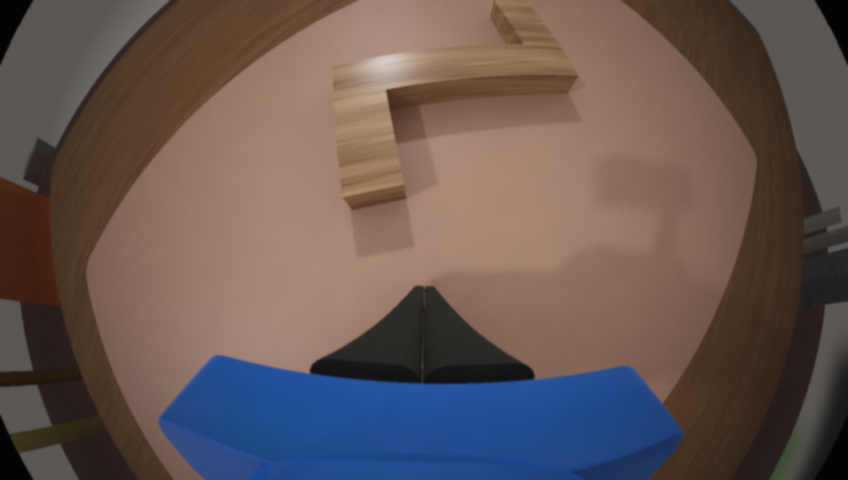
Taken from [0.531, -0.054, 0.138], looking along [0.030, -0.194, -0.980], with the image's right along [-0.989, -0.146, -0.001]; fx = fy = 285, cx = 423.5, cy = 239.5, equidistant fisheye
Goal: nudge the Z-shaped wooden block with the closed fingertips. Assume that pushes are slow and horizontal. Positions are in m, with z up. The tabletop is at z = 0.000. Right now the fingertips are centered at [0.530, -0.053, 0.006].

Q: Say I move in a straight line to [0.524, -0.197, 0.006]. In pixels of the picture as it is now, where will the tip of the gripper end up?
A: [466, 65]

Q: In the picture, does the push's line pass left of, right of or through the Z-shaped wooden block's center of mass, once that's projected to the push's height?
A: Through it

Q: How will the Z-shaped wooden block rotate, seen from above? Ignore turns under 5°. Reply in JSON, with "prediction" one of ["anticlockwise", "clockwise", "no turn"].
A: {"prediction": "no turn"}

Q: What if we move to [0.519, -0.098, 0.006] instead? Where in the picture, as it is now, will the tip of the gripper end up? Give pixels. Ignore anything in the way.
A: [461, 211]

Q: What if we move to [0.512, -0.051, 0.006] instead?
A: [462, 309]

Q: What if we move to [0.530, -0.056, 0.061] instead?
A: [425, 291]

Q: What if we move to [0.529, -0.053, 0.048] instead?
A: [429, 301]

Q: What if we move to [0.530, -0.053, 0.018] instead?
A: [424, 299]
